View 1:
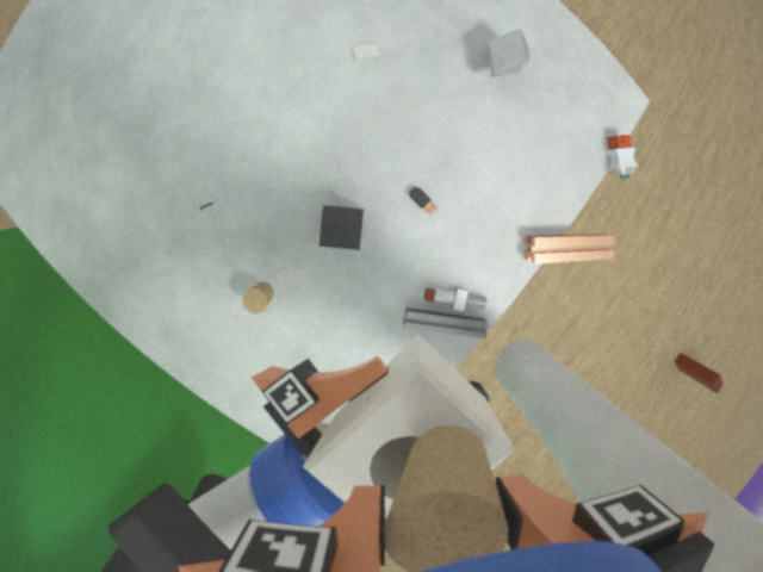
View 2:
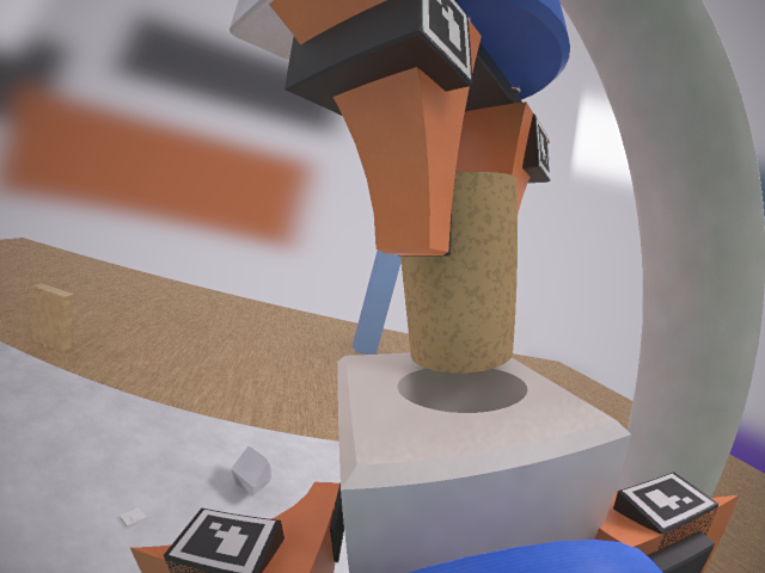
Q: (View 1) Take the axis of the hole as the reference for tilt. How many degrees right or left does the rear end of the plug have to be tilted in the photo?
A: 5° right.
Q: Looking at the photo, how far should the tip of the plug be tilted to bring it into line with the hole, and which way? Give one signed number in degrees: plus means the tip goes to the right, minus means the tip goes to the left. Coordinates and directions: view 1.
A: -5°
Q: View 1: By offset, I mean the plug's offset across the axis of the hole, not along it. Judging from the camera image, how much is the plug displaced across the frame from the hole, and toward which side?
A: 12.8 mm toward the right
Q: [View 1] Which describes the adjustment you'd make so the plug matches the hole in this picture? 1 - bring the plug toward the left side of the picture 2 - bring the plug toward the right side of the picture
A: 1
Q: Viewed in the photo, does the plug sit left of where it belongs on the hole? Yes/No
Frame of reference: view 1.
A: No
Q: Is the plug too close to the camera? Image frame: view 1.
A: Yes.
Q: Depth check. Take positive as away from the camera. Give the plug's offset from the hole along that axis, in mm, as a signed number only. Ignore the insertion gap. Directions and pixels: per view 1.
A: -5.4
